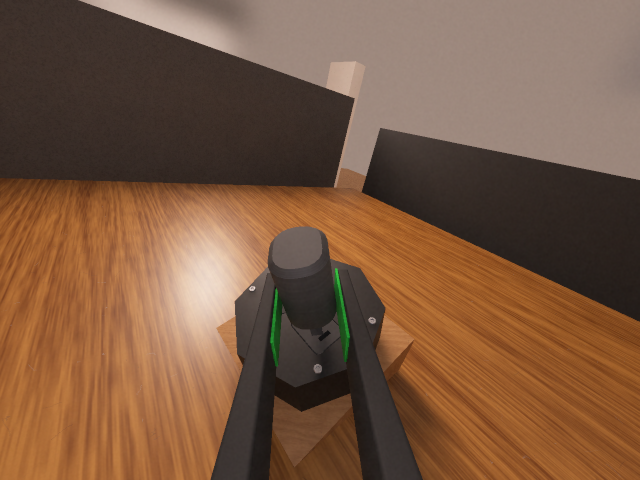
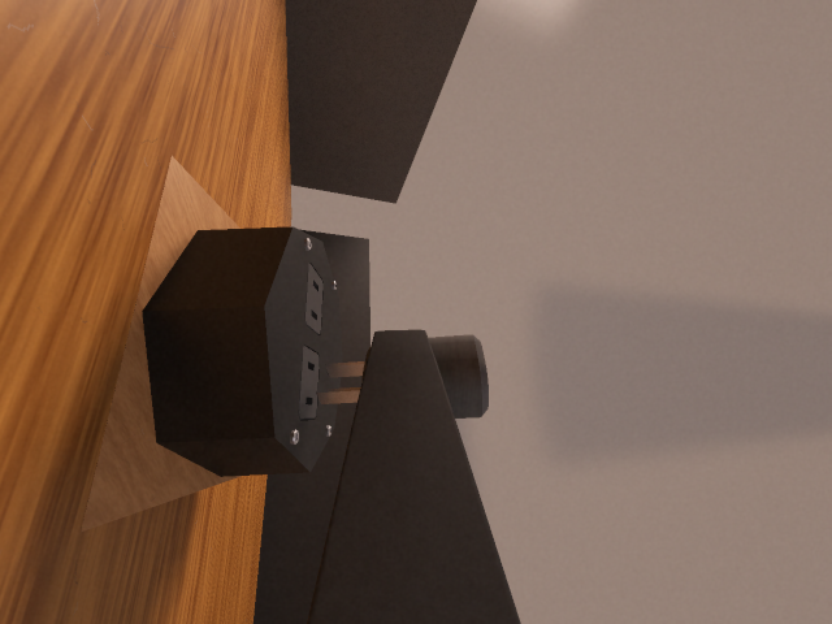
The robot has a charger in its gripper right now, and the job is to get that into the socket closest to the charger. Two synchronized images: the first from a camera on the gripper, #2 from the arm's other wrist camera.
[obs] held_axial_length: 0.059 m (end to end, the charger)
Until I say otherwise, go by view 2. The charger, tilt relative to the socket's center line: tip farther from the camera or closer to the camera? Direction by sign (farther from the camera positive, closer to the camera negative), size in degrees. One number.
6
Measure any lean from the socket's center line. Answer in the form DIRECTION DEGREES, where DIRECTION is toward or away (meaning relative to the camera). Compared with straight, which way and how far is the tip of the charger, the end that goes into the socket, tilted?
away 6
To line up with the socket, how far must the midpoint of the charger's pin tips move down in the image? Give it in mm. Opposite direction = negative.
-0.2
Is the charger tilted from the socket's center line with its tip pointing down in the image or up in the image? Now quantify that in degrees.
down, 1°
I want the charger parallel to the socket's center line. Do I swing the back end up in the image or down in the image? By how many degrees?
down, 1°
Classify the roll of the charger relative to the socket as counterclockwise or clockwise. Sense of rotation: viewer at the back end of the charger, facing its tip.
clockwise
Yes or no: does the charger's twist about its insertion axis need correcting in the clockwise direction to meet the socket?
No
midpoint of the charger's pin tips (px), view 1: [316, 323]
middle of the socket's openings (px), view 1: [317, 327]
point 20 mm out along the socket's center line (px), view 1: [315, 306]
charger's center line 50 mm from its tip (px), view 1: [301, 261]
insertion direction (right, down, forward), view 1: [0.04, 0.79, 0.61]
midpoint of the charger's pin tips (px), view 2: [322, 383]
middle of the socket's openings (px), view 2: [310, 383]
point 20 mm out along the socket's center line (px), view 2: [363, 381]
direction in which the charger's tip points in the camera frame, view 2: [-0.99, 0.08, 0.08]
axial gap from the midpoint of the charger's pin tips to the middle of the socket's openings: 4.7 mm
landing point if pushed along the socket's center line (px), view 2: [310, 384]
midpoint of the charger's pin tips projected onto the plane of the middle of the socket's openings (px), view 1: [317, 328]
